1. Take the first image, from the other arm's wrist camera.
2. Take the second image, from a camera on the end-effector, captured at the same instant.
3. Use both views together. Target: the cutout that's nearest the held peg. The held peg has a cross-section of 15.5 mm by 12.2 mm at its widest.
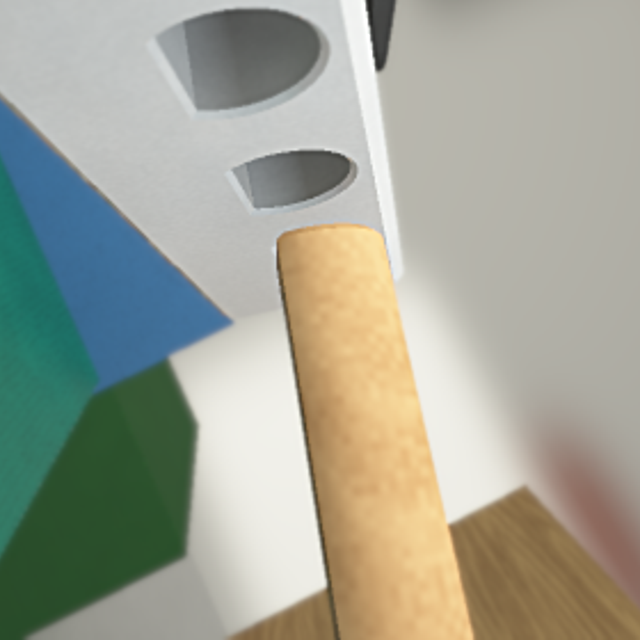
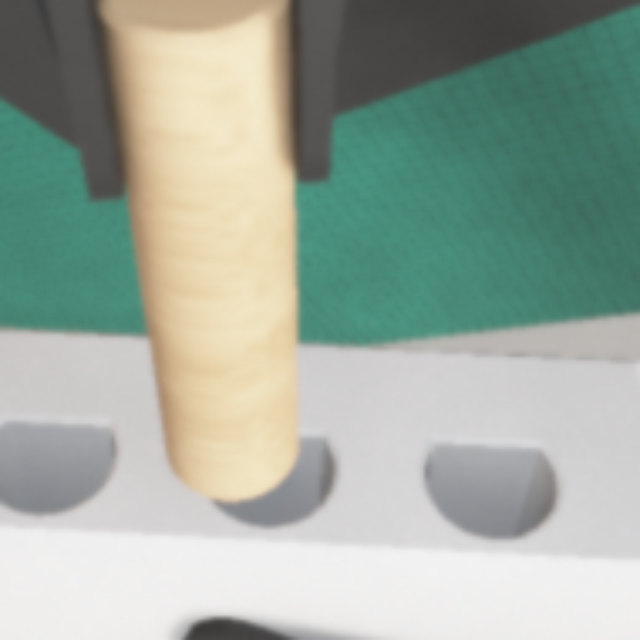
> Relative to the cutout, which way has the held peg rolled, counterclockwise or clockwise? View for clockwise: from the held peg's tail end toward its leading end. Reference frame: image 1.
Clockwise
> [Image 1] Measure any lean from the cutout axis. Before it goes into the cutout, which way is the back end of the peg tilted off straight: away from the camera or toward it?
The back end is tilted 2° away from the camera.
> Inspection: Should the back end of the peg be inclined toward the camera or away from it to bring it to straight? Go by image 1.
The back end should be inclined 2° toward the camera.
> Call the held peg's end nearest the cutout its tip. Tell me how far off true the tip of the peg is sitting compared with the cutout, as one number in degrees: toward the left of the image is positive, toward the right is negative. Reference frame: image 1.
-2°
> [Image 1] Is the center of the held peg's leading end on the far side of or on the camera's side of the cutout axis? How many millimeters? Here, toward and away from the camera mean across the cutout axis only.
Far side, 4.1 mm
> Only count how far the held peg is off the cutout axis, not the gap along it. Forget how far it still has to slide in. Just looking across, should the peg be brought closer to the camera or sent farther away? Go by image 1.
closer
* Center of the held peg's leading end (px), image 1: [314, 244]
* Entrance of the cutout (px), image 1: [283, 185]
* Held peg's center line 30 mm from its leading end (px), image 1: [369, 547]
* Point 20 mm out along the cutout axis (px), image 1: [320, 366]
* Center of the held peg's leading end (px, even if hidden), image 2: [232, 445]
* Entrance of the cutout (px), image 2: [269, 463]
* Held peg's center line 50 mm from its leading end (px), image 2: [203, 107]
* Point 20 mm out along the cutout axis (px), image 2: [270, 362]
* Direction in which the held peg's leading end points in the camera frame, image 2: [0.02, 0.75, 0.67]
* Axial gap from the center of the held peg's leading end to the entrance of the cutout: 6.1 mm
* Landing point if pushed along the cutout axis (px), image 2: [233, 474]
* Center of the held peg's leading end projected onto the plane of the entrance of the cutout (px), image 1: [303, 195]
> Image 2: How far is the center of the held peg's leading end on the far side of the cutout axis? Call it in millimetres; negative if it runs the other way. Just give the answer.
-1.4
